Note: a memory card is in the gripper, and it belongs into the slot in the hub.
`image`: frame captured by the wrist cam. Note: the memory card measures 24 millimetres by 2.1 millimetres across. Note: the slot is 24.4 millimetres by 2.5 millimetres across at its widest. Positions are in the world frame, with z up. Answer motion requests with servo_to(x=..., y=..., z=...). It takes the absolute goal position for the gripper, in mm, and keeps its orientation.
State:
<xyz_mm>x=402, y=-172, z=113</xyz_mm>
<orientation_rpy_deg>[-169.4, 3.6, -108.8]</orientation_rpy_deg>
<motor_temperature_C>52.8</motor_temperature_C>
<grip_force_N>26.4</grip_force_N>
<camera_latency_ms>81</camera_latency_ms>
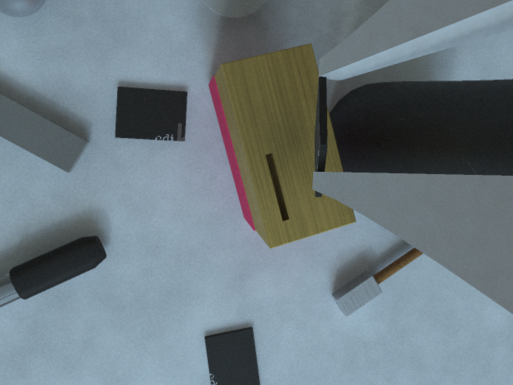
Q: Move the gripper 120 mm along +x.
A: servo_to(x=522, y=-172, z=113)
